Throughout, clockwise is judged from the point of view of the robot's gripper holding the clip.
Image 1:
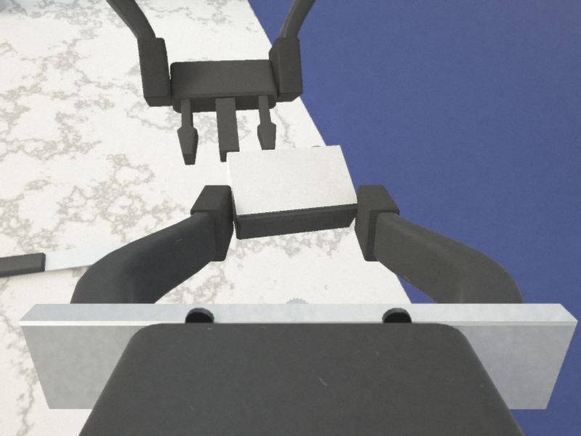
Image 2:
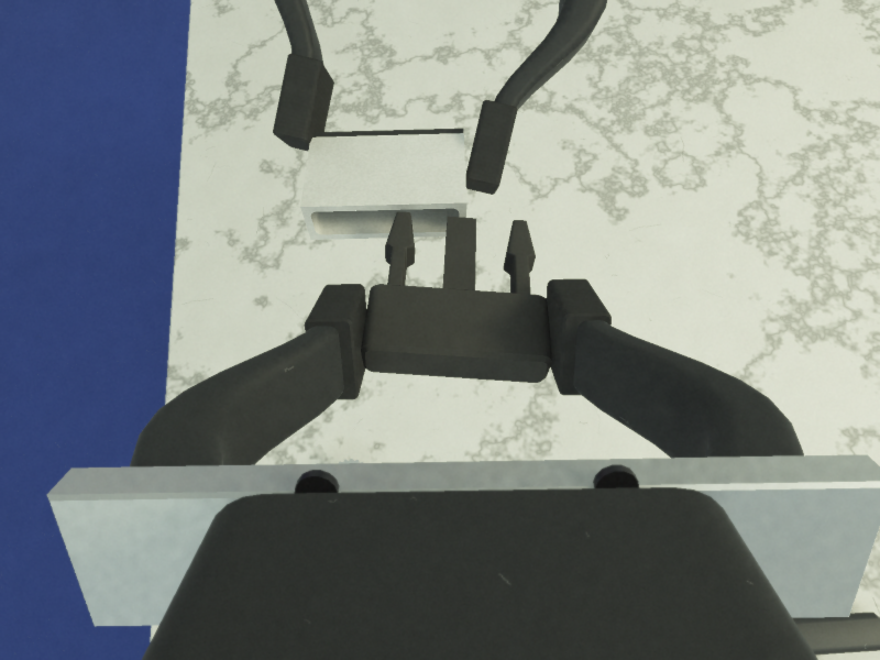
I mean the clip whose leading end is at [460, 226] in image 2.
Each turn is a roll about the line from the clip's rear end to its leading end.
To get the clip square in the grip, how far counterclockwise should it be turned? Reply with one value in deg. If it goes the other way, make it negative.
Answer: 4

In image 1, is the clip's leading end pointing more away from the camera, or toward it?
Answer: Toward

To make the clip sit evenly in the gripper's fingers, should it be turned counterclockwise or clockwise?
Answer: Counterclockwise
